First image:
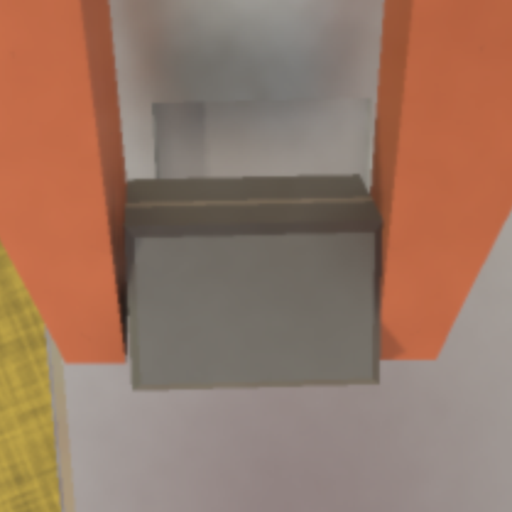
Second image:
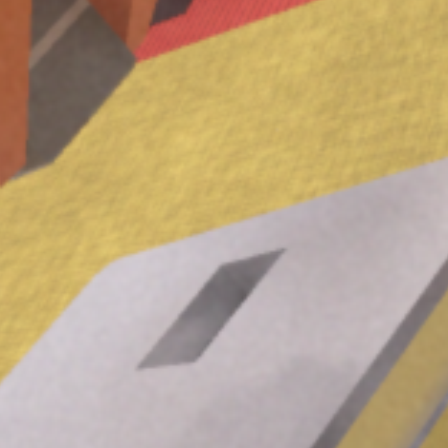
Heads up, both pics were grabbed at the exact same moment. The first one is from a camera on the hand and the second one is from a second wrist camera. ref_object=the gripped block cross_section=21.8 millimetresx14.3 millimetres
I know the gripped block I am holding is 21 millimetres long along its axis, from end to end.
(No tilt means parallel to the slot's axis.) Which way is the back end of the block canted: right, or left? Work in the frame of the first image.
It's canted right.
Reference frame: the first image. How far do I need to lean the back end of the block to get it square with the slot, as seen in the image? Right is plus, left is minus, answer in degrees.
-3°
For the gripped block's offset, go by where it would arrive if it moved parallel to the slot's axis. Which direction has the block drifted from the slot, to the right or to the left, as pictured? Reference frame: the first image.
It has drifted to the left.
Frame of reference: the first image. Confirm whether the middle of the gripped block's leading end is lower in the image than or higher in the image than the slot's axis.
higher
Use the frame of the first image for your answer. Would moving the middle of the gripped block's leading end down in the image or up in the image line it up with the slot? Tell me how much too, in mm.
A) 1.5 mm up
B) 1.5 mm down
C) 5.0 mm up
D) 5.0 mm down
B
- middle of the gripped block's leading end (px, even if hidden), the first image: [244, 251]
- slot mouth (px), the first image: [262, 177]
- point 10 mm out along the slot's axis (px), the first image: [263, 200]
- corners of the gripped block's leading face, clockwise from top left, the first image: [136, 186], [349, 181], [347, 313], [142, 318]
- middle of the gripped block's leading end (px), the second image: [72, 125]
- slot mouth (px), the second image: [209, 309]
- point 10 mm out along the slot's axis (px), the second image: [168, 262]
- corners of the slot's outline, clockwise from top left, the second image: [221, 264], [287, 247], [195, 362], [134, 370]
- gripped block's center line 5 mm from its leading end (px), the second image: [49, 99]
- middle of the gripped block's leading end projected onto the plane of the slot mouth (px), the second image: [222, 299]
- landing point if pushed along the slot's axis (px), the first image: [244, 164]
